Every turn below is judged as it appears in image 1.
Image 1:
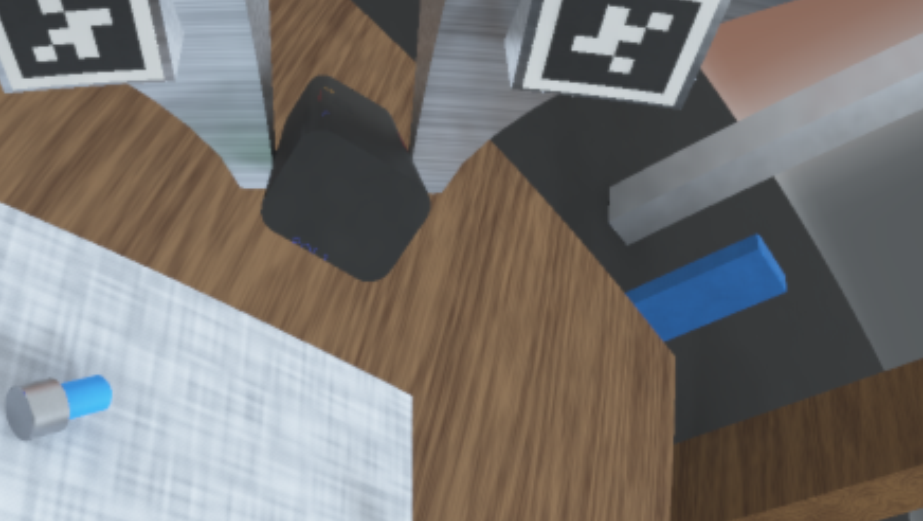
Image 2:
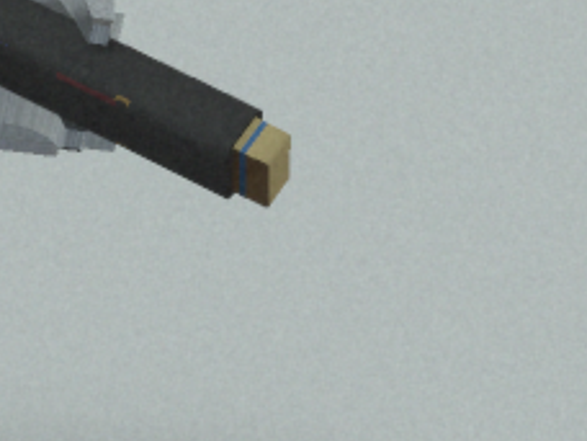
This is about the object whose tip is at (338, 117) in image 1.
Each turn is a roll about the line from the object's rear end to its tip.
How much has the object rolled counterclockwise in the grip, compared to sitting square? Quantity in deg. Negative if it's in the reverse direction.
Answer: -30
